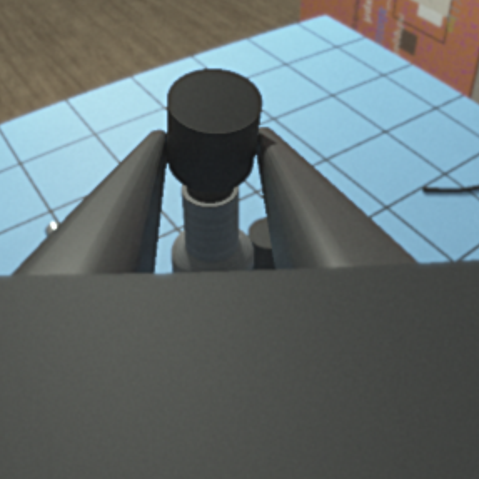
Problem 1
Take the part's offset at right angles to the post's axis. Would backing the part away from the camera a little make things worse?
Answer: No
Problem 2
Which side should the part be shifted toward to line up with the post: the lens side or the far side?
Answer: the far side
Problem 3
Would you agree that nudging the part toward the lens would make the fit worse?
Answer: Yes
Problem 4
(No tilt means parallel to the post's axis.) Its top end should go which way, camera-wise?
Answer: Away from the camera.
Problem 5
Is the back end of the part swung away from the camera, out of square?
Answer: No
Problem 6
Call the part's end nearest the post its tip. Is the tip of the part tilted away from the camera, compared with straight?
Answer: Yes
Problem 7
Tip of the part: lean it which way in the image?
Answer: Right
